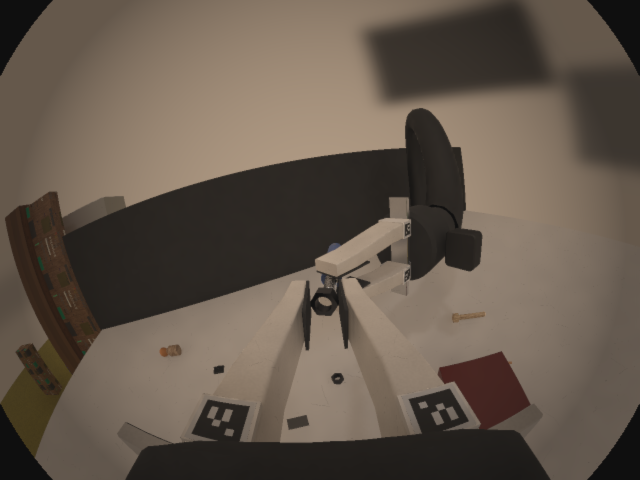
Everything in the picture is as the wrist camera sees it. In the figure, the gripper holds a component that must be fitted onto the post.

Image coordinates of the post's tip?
(329,293)
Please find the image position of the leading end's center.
(326,298)
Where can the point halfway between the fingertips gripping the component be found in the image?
(324,296)
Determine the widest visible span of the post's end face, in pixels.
14
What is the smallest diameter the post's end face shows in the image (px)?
12
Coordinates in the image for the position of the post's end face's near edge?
(330,287)
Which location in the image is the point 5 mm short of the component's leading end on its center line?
(324,302)
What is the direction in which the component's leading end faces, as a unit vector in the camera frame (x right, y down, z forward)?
[0.23, -0.21, 0.95]
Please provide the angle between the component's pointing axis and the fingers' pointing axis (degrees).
13
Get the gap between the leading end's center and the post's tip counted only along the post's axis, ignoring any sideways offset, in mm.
11.8
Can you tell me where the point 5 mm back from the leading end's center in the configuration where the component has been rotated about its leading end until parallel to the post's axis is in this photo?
(325,302)
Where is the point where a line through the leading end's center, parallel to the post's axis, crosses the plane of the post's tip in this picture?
(327,291)
